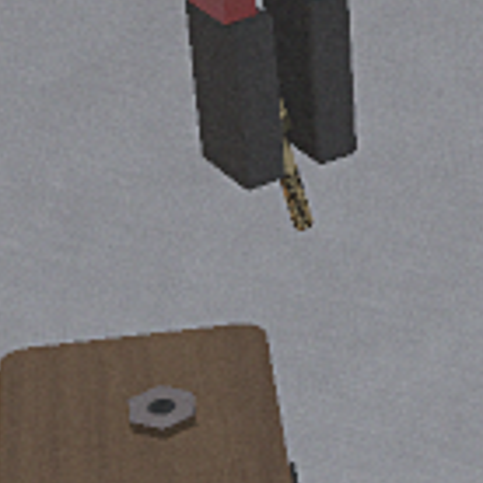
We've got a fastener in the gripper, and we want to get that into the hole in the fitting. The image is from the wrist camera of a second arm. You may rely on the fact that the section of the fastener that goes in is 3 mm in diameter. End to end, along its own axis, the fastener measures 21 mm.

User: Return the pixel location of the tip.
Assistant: (303, 223)
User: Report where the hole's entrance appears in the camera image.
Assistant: (161, 406)
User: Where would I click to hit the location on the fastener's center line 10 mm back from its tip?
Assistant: (287, 171)
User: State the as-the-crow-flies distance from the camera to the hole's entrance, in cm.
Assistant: 23.6 cm
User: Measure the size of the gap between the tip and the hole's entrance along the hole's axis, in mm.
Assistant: 4.2
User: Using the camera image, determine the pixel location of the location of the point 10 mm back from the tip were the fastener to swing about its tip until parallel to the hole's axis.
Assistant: (298, 161)
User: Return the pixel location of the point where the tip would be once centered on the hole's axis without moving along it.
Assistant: (157, 379)
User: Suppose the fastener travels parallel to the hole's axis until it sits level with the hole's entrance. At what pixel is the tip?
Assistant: (305, 249)
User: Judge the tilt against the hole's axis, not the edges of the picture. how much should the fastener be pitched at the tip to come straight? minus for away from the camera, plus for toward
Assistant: +12°
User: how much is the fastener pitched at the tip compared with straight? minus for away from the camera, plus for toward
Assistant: -12°
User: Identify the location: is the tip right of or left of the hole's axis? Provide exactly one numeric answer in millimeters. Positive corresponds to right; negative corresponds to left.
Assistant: 21.3
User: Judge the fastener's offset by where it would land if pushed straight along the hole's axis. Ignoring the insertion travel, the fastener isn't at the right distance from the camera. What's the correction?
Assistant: Bring it closer to the camera.
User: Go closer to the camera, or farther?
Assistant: Closer.
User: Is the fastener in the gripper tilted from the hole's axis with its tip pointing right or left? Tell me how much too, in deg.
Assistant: 10° right
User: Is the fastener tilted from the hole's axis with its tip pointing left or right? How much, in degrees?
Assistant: 10° right
